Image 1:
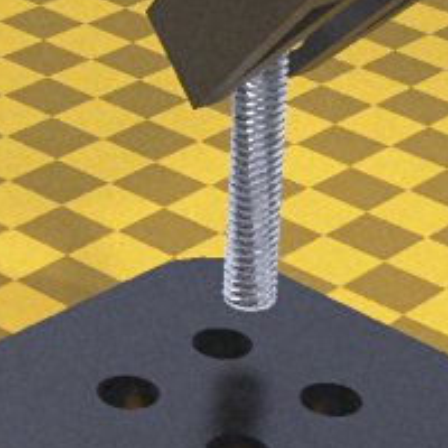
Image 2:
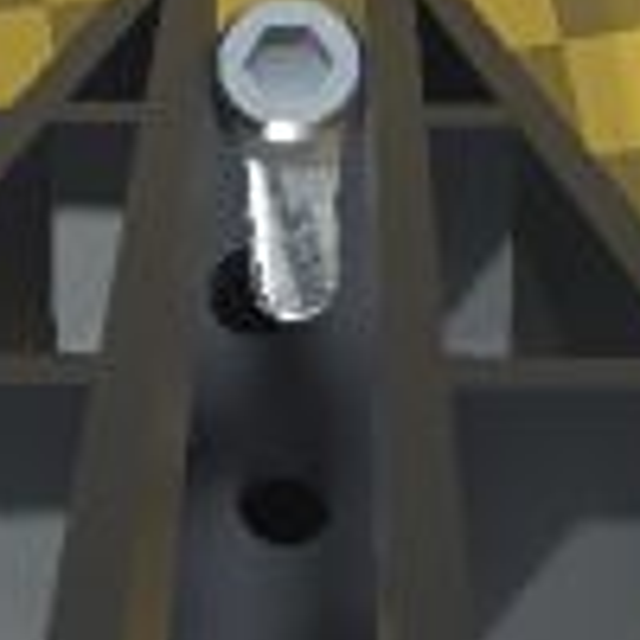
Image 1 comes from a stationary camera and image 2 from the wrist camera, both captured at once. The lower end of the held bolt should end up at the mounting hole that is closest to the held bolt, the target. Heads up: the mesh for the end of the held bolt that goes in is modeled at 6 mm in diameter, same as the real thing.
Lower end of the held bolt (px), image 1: (249, 299)
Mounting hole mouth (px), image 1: (222, 343)
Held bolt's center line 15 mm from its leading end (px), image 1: (255, 180)
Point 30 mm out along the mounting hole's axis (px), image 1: (244, 100)
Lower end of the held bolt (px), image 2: (293, 281)
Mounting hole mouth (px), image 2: (254, 291)
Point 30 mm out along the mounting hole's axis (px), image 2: (268, 135)
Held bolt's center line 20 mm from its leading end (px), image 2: (291, 175)
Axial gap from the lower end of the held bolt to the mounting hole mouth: 5.3 mm
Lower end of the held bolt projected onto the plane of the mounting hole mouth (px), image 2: (290, 305)
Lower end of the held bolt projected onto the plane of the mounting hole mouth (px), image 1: (245, 340)

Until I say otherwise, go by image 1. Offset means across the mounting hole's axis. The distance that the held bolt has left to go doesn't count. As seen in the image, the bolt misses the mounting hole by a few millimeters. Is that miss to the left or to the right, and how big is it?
To the right, 2.6 mm

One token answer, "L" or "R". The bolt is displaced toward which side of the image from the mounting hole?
R

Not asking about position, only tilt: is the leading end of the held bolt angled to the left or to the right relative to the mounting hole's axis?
Right

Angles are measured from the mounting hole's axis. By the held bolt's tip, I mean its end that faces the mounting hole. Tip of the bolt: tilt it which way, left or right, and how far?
2° to the left

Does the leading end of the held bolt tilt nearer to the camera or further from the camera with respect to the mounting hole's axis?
Further

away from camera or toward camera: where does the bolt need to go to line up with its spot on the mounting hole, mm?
toward camera, 1.1 mm
